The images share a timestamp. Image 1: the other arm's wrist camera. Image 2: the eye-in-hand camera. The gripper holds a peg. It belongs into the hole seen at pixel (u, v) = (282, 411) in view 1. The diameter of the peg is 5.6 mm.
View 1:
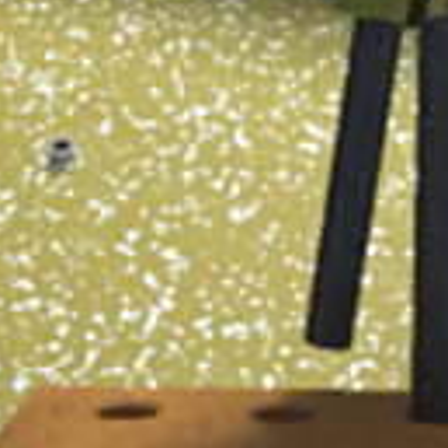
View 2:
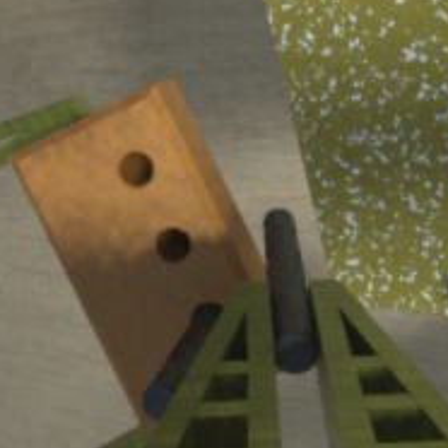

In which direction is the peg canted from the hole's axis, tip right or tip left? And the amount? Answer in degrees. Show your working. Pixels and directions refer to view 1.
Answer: Tip at (326, 346)
30 mm back along its center line: (370, 76)
If it were straight, that would be at (329, 73)
The difference has a component of 42.0 px right
At about 9.25 px/mm, that's 42.0 / 9.25 = 4.5 mm
Its back end leans asin(4.5 / 30) = 9° that way, so its tip points left
Answer: left, 9°

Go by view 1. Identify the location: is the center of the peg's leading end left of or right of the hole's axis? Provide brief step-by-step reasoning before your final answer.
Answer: Tip at (326, 346), hole at (282, 411)
Gap along the axis ≈ 1.4 mm
Pushed straight in, it lands at (326, 358)
Its miss has a component of 43.9 px right
Scale that way ≈ 9.56 px/mm
Offset = 43.9 / 9.56 = 4.6 mm
Answer: right

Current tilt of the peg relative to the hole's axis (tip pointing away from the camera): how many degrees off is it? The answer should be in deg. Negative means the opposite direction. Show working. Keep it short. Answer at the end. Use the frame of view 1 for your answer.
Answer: If it were straight, the peg would be seen about 75° from end-on
It's seen about 81° from end-on
Its back end leans 81 - 75 = 6° away from the camera, so its tip points towards the camera
Answer: -6

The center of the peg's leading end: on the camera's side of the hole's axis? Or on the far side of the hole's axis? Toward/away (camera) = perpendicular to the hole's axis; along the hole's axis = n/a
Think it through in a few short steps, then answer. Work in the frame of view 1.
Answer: View 1: tip at (326, 346), hole at (282, 411)
View 2: tip at (278, 222), hole at (172, 245)
Let g be the gap along the axis, d the offset away from view 1's camera, and s the offset to the right in view 1
s ≈ 4.6 mm
In view 1 it looks 7.1 mm out along the axis: 0.95 g + 0.3 d - 0.01 s = 7.1
In view 2 it looks -15.7 mm out along the axis: 0.31 g - 0.9 d + 0.29 s = -15.7
Solving: g = 1.4 mm, d = 19.4 mm
Answer: far side
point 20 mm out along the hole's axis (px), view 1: (282, 207)
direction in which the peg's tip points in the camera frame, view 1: [-0.16, 0.98, 0.11]
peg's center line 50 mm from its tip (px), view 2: (294, 340)
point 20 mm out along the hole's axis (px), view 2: (144, 274)
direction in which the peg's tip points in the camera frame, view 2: [-0.07, -0.17, 0.98]
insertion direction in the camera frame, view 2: [0.07, -0.08, 0.99]
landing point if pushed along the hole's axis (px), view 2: (279, 221)
